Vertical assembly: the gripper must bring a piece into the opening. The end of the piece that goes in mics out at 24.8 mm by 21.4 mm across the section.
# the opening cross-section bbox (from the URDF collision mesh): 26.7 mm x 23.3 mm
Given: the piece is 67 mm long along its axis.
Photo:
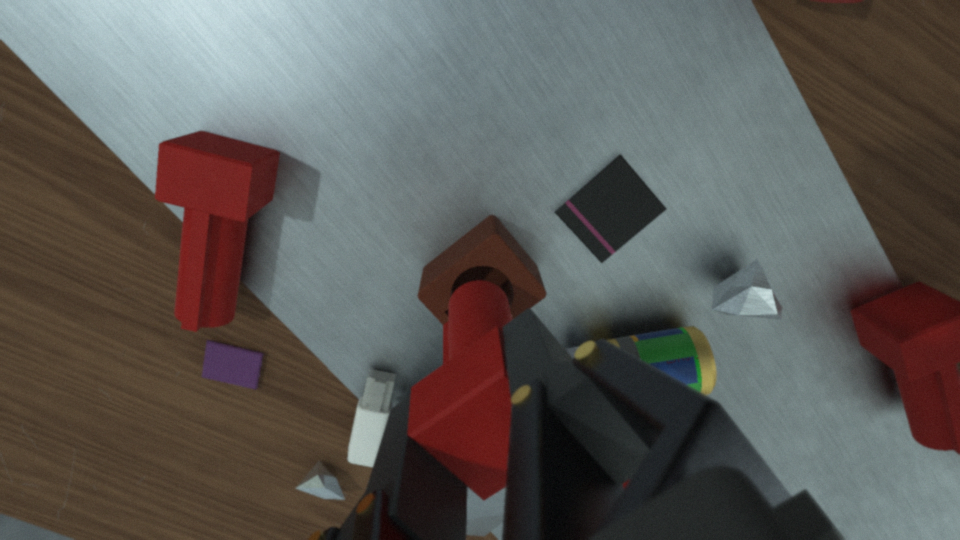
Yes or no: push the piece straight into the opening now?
No. Swing the piece's rear end 5 degrees nearer to the camera, pivoting on its leading end. Move the piece 1.5 mm to the right. Then slide it straight in.
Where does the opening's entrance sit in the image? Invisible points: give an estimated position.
(482, 295)
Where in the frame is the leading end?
(478, 307)
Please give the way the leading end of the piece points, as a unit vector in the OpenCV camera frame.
[-0.06, -0.43, 0.90]
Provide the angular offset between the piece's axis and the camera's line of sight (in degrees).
29 degrees
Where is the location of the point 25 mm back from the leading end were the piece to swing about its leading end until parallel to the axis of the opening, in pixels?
(480, 341)
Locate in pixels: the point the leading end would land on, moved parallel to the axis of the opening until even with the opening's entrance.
(478, 296)
